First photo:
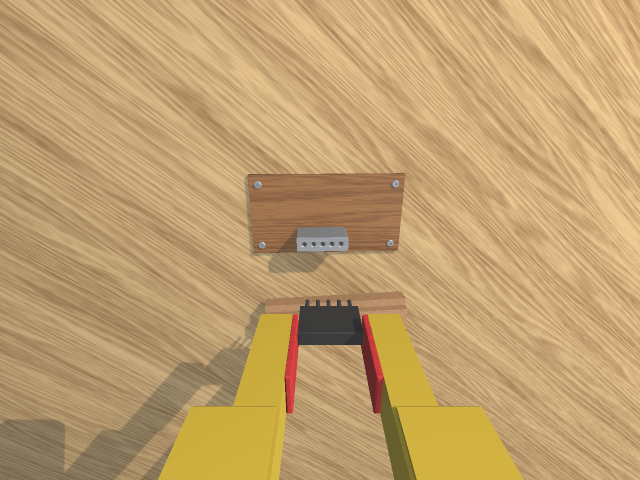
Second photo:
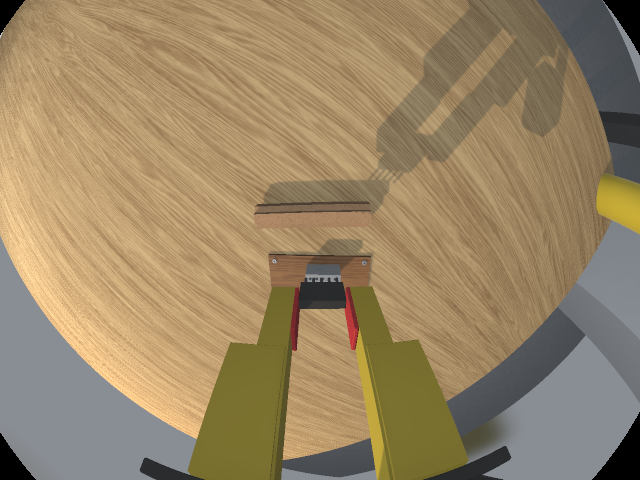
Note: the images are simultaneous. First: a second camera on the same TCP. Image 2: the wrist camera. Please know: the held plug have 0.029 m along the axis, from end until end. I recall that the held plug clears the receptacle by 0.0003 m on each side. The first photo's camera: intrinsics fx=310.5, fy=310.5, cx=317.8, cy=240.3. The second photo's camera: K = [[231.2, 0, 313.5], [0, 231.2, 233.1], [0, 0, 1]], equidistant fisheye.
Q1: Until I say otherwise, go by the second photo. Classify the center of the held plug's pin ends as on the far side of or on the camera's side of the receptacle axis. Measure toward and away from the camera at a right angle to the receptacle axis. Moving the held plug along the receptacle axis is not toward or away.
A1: camera's side
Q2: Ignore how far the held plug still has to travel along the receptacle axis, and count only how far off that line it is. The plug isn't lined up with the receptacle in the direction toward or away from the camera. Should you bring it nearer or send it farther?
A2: Farther
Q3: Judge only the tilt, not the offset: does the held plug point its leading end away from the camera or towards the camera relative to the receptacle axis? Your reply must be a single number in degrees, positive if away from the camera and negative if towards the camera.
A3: 0
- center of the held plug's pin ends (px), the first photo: [328, 301]
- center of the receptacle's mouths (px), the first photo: [322, 244]
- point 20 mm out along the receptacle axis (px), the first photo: [325, 259]
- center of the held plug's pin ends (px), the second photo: [321, 278]
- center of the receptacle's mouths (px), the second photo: [323, 279]
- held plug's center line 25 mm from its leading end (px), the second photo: [322, 301]
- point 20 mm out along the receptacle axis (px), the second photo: [322, 293]
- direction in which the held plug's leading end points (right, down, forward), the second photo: [0.00, -0.35, 0.94]
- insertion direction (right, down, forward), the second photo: [0.04, -0.35, 0.94]
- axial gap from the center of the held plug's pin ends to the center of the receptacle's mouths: 28.9 mm
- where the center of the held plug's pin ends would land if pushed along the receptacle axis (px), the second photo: [321, 259]
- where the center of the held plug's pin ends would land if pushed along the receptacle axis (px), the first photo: [324, 274]
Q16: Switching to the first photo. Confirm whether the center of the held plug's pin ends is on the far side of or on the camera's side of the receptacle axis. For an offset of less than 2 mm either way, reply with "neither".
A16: far side
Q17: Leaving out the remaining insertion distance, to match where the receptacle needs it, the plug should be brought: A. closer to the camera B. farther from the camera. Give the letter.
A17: A
